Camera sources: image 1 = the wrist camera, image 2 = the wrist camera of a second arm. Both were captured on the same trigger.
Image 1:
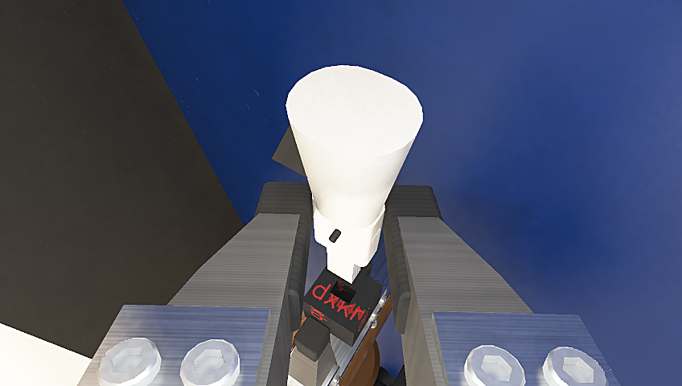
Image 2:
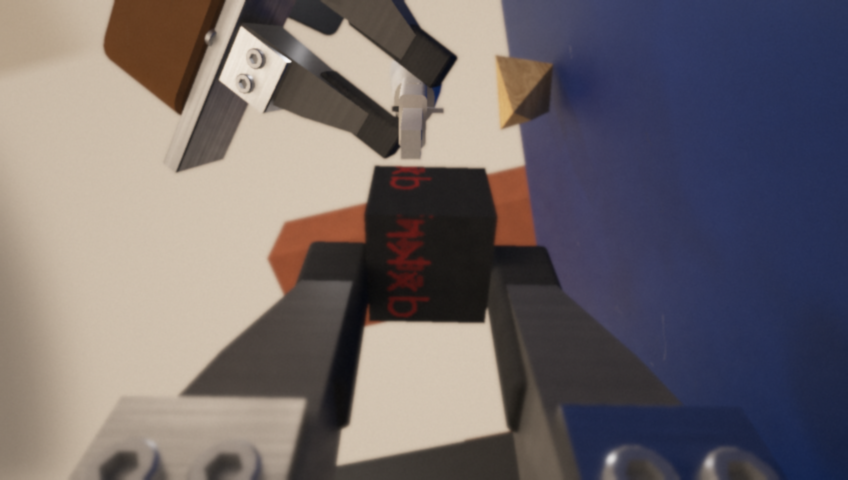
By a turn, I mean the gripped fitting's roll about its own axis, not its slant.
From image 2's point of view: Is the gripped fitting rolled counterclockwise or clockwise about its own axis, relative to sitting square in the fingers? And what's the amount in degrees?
counterclockwise, 31 degrees
